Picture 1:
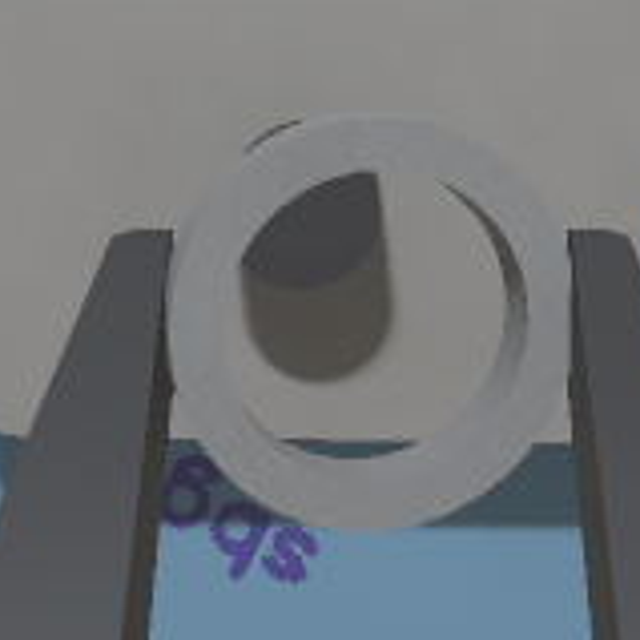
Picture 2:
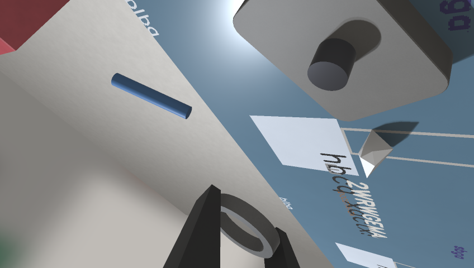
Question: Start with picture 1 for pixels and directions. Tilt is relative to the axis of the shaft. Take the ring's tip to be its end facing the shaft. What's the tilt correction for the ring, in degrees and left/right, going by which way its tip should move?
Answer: 13° right
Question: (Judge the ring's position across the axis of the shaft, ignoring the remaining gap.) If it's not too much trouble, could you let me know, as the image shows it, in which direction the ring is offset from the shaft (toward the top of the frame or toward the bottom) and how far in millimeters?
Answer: Toward the top of the frame, 2.0 mm
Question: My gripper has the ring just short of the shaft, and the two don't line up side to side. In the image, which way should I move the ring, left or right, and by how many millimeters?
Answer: Left, 8.8 mm
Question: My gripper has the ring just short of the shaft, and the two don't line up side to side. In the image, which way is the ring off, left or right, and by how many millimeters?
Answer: Right, 8.8 mm
